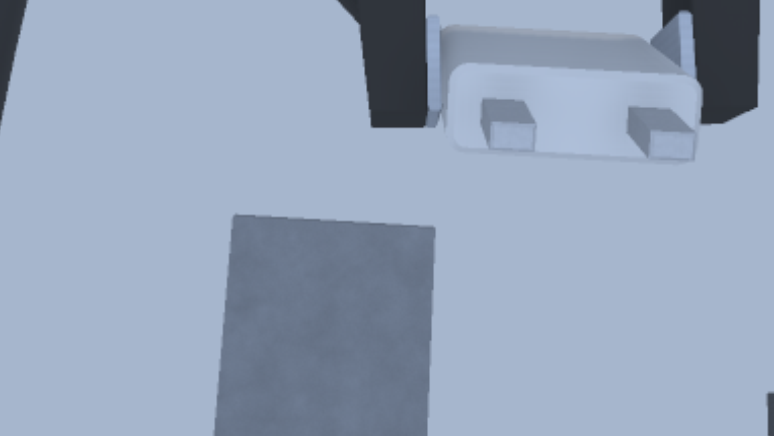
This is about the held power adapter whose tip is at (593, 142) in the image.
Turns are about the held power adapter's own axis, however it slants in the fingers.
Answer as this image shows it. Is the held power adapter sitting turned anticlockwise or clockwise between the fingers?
clockwise
